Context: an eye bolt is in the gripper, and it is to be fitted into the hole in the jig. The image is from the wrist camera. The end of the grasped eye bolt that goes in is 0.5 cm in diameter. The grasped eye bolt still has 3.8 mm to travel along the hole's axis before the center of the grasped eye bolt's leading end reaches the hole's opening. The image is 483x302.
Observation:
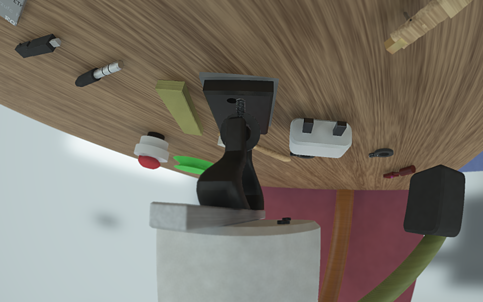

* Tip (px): (240, 99)
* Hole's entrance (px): (232, 100)
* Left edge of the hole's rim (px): (226, 100)
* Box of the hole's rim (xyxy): [226, 98, 237, 103]
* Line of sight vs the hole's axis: 61 degrees
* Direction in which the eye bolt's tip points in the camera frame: [0.01, -1.00, 0.04]
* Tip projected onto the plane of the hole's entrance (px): (241, 93)
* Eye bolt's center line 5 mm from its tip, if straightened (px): (240, 108)
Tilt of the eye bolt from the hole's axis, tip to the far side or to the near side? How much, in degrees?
Can't tell exactly from this view: somewhere between 37 degrees to the near side and 6 degrees to the near side. I'd look again from closer, or from another side.
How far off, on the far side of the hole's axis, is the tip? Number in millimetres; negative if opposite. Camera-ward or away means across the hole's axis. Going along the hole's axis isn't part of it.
-8.6
